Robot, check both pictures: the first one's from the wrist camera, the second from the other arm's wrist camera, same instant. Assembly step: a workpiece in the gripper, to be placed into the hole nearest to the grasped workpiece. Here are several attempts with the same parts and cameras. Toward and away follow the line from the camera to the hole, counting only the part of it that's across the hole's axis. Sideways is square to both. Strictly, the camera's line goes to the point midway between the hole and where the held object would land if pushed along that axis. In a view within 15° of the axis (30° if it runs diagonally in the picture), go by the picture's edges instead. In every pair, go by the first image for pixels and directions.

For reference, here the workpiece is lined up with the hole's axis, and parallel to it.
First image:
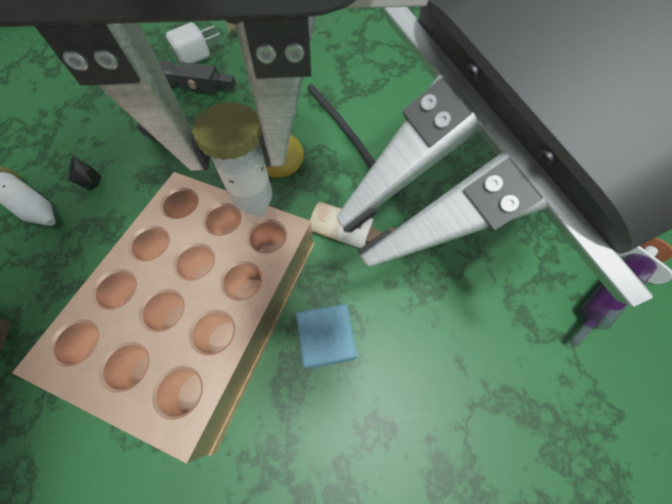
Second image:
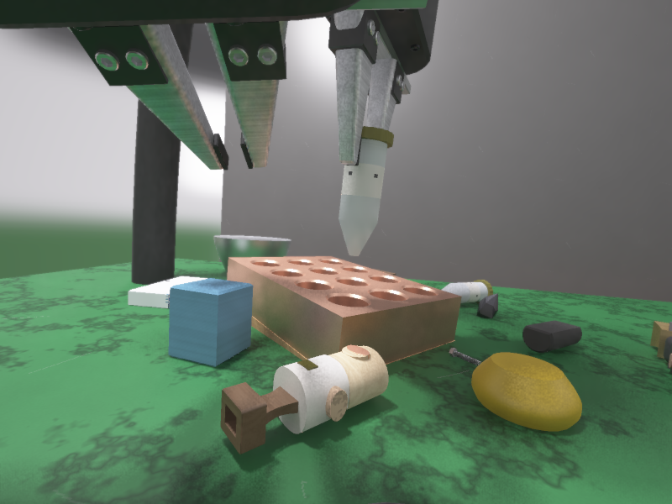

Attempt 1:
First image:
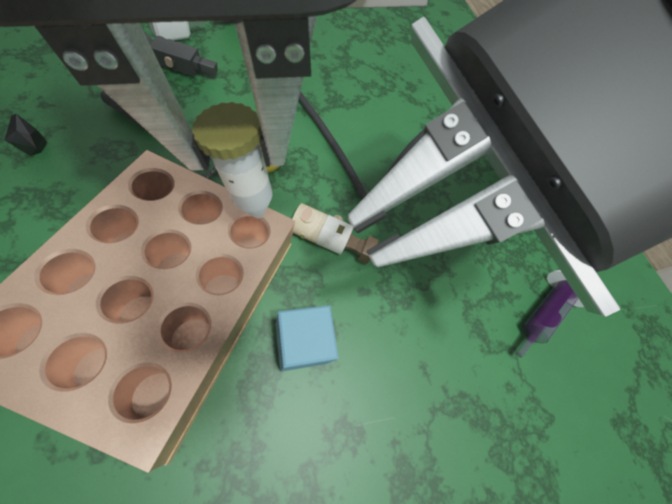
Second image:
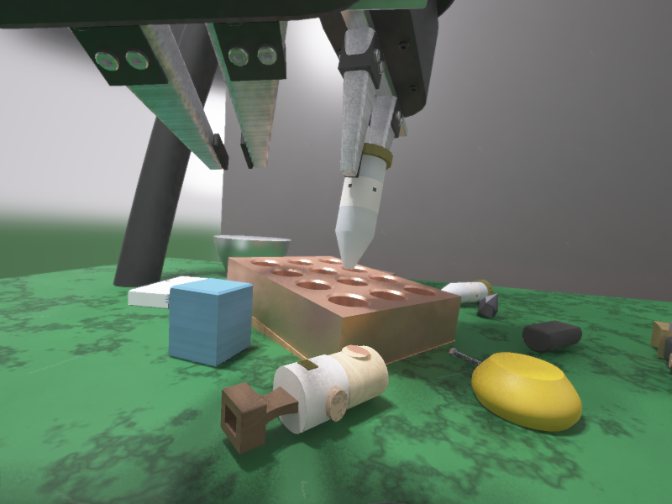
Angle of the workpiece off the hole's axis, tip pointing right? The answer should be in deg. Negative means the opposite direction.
13

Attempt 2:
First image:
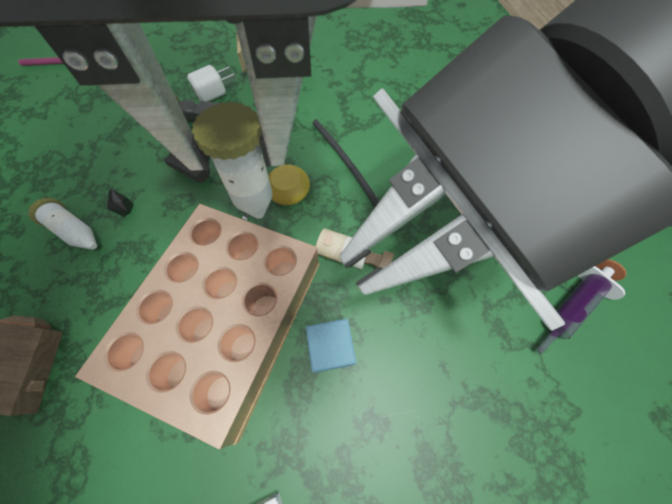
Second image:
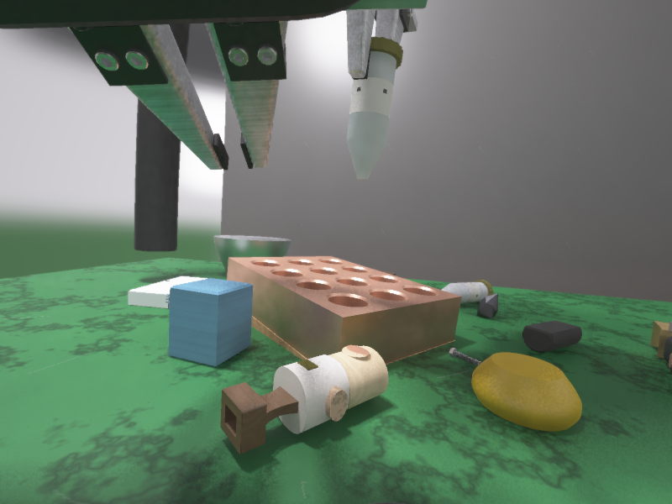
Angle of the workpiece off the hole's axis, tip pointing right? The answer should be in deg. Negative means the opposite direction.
0

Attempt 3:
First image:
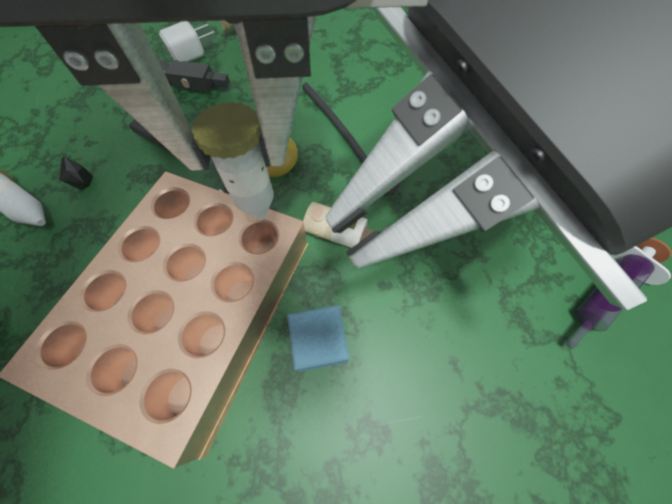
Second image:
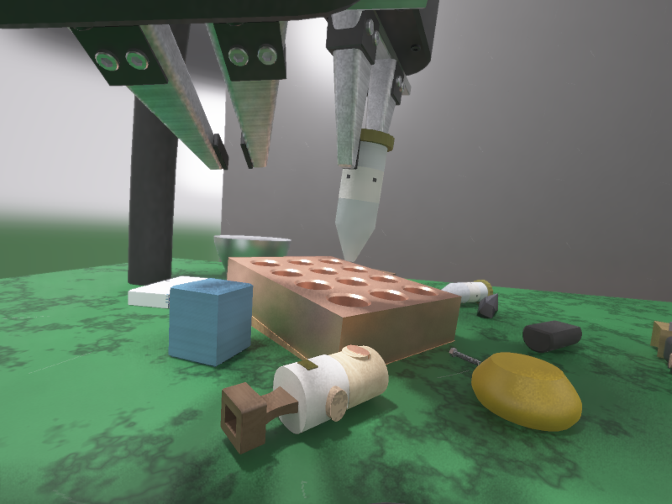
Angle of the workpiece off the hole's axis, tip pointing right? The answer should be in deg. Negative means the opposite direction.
1

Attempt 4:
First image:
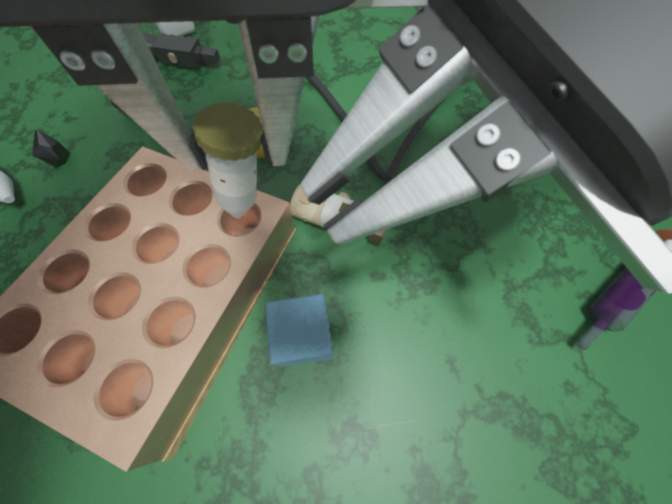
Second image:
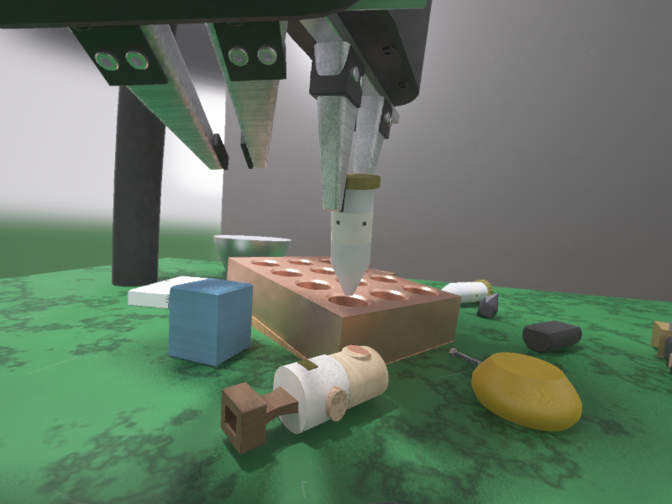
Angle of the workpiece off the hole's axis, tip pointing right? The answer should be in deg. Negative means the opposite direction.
-11

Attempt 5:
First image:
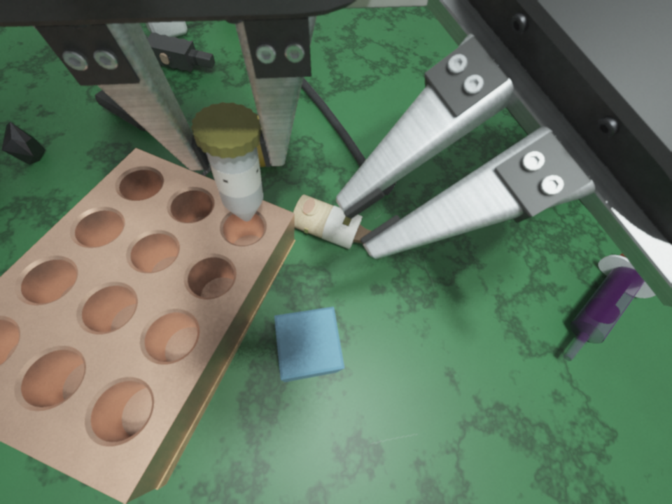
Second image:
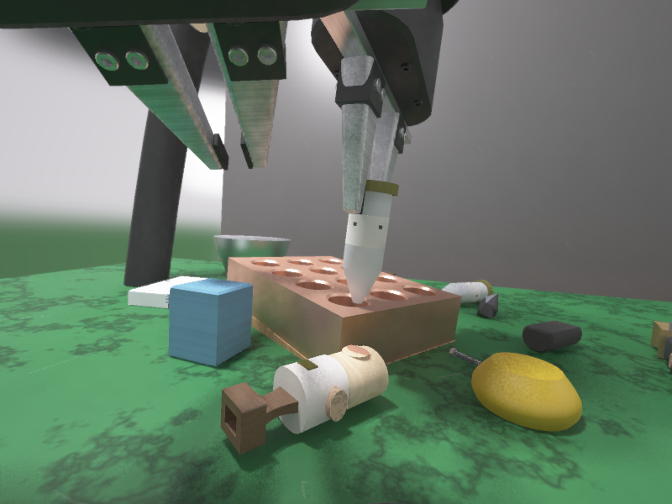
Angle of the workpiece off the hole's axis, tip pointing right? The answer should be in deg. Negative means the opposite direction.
0
